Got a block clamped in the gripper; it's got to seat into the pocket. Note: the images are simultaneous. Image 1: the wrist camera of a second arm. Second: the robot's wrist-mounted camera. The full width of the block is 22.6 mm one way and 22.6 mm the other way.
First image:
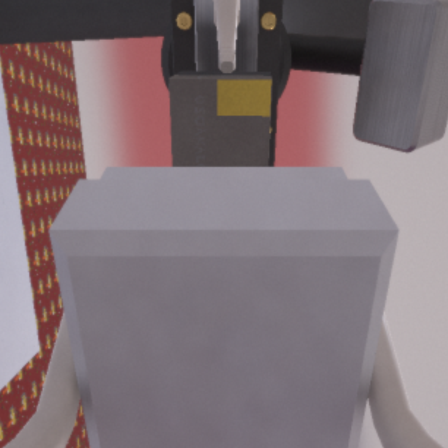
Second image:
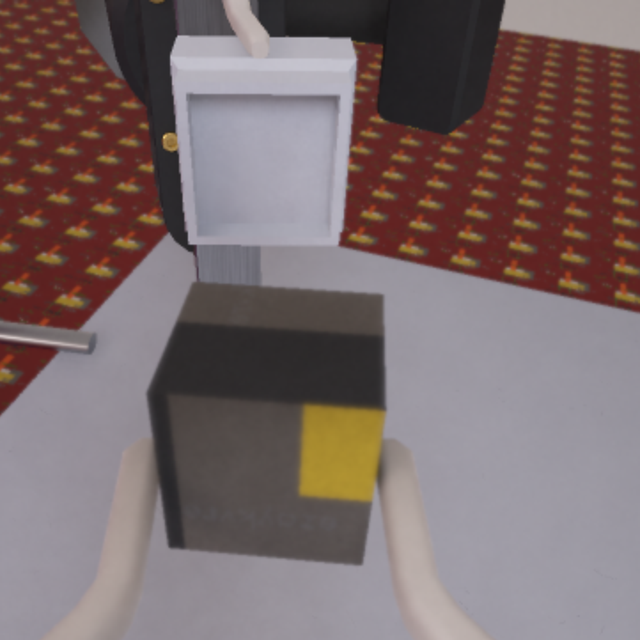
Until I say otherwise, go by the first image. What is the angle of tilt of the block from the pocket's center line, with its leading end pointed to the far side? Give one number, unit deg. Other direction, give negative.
-6
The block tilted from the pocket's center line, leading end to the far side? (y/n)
No
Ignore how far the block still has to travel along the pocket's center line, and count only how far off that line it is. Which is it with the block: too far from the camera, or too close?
Too close to the camera, 3.2 mm.
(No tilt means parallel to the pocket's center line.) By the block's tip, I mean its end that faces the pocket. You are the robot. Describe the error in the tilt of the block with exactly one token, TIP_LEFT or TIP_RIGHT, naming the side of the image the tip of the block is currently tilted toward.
TIP_LEFT
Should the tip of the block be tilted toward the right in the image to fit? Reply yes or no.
yes
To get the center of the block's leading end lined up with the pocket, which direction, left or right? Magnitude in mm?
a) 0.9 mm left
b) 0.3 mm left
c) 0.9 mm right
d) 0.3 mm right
c
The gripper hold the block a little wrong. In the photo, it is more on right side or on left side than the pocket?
Left side
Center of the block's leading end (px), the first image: (220, 132)
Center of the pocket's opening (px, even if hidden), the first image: (224, 269)
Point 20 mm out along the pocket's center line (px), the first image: (224, 213)
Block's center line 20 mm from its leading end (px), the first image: (225, 119)
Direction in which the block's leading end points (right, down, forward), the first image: [-0.06, 0.46, -0.89]
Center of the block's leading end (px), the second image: (285, 366)
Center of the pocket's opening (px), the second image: (263, 170)
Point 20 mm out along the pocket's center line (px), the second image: (262, 221)
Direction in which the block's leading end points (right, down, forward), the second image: [0.10, -0.66, 0.75]
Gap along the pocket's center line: 57.8 mm
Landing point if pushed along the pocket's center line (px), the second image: (280, 175)
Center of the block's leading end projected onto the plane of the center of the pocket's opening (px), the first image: (217, 250)
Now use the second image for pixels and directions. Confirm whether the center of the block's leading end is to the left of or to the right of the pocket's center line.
Right
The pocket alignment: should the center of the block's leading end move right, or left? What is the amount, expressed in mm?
Left, 3.2 mm
